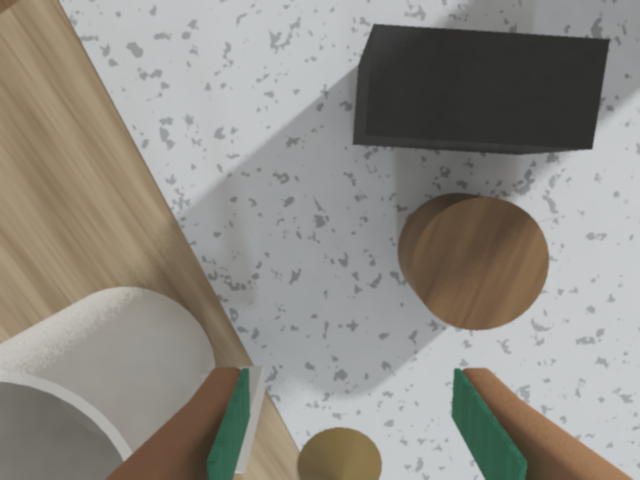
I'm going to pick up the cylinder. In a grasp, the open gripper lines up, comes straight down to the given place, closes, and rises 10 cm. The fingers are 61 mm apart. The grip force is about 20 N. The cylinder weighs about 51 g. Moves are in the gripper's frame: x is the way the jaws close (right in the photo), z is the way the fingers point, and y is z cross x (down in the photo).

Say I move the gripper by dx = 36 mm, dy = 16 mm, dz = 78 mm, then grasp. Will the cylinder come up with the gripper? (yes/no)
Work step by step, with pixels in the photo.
Open fingertips: (349, 340) and (474, 340)
Their height above the table: 7 mm
Way in: clear.
Between the pads: nothing. They close 8 mm to the side of it.
Answer: no

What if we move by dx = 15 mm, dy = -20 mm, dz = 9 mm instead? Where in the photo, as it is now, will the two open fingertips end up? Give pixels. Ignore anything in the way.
(301, 317) and (495, 318)

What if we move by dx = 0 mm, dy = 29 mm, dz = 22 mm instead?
(261, 436) and (429, 436)

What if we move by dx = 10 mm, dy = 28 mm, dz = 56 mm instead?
(294, 387) and (433, 388)

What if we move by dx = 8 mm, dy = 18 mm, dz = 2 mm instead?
(277, 441) and (471, 441)

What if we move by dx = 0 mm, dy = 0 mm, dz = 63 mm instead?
(272, 320) and (409, 321)

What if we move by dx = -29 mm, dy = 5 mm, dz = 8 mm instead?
(165, 393) and (354, 394)
